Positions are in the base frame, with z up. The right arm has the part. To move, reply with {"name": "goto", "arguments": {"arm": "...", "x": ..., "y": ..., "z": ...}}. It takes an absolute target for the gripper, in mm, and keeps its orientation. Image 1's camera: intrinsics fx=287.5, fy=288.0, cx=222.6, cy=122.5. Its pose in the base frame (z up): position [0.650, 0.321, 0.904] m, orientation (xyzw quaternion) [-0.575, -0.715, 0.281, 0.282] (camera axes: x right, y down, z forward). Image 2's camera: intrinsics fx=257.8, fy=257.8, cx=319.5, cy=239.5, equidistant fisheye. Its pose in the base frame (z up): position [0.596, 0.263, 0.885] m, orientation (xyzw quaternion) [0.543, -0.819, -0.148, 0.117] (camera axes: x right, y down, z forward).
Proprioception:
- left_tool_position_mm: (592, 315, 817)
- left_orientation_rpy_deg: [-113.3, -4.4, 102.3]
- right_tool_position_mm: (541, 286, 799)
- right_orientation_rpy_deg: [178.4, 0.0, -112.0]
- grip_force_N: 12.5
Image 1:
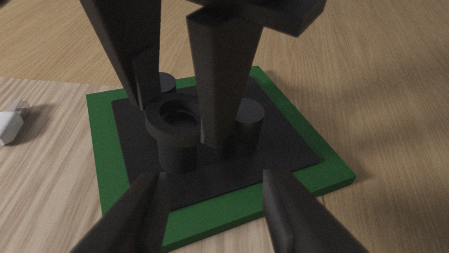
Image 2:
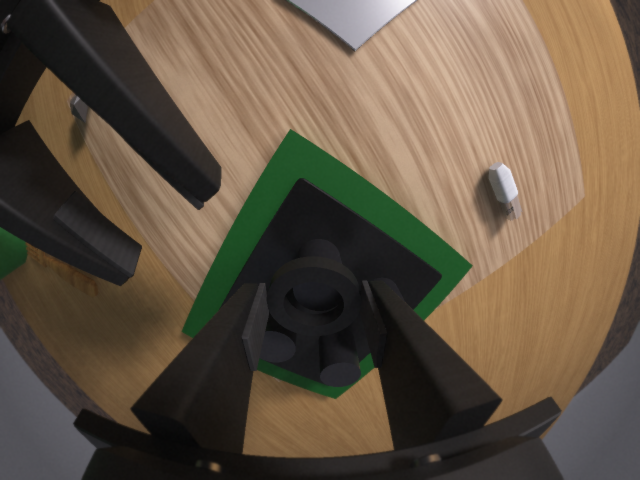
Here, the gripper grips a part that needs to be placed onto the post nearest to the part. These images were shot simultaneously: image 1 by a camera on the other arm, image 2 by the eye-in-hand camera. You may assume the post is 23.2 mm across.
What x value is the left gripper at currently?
592

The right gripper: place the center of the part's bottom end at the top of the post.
{"name": "goto", "arguments": {"arm": "right", "x": 540, "y": 284, "z": 796}}

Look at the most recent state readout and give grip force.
12.5 N

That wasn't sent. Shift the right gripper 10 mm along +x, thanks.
{"name": "goto", "arguments": {"arm": "right", "x": 551, "y": 286, "z": 799}}
